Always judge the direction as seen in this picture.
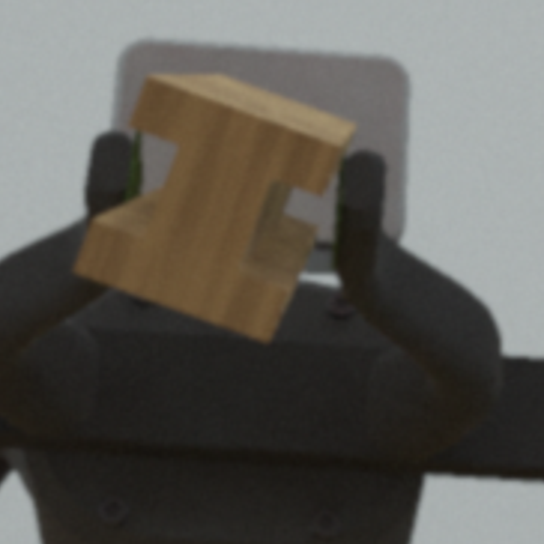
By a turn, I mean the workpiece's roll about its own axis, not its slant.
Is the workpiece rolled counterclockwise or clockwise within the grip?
clockwise
